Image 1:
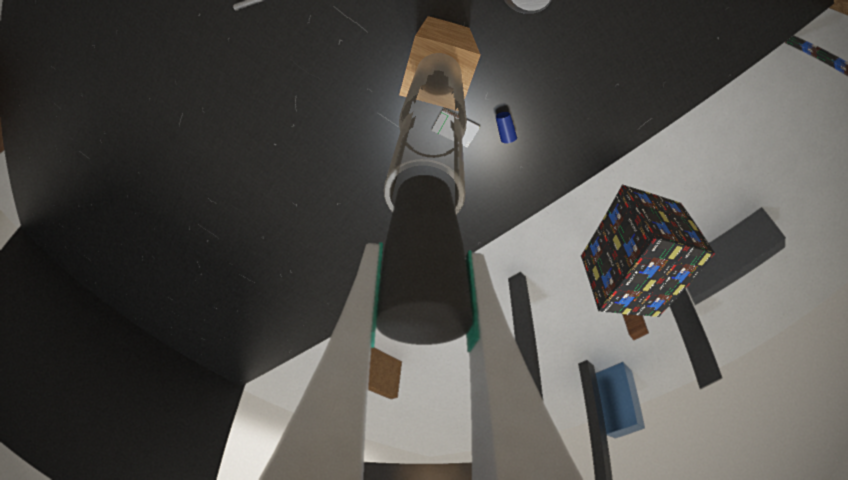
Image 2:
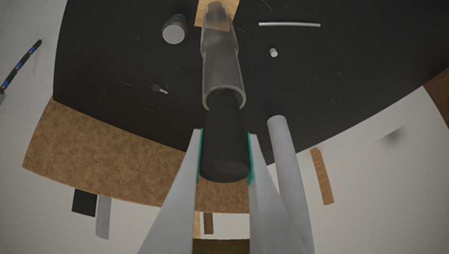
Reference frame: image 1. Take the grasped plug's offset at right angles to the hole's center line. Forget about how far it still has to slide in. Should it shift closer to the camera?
No
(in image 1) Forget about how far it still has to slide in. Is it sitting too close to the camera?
Yes
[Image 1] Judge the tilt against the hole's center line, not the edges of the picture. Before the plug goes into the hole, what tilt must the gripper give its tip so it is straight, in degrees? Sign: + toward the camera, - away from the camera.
-6°
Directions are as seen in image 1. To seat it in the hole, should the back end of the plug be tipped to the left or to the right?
left
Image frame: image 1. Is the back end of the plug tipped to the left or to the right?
right
